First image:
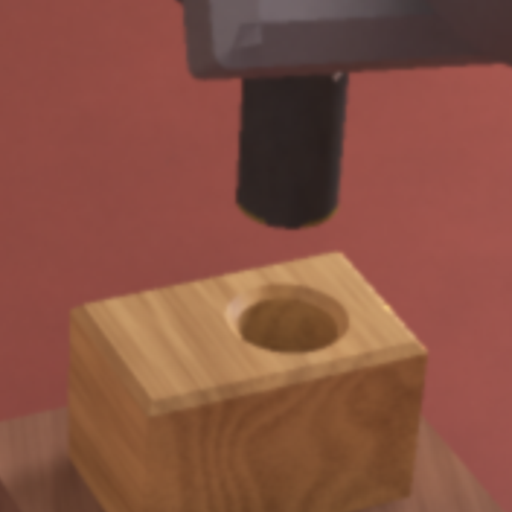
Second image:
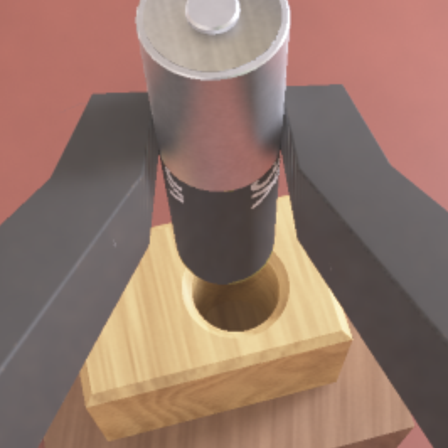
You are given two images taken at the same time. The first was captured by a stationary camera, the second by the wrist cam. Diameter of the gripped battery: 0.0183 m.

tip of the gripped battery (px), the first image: (287, 203)
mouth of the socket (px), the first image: (287, 318)
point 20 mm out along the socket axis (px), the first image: (295, 225)
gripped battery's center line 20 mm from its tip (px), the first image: (293, 104)
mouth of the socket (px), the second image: (235, 286)
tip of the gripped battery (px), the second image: (225, 239)
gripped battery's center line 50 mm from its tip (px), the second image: (216, 86)
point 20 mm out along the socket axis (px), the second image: (235, 248)
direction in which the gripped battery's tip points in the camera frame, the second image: [0.03, 0.47, 0.88]
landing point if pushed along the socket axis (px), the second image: (226, 287)
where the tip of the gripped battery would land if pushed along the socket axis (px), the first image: (278, 319)
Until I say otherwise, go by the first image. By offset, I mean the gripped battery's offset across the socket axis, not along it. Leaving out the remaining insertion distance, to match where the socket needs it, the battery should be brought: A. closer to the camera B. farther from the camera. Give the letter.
B
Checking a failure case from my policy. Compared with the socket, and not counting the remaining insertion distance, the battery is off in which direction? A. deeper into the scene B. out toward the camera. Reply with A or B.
B
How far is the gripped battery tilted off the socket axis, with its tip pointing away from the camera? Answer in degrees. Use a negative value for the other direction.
0.2
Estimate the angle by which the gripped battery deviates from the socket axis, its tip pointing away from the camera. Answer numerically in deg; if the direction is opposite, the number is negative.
0.2
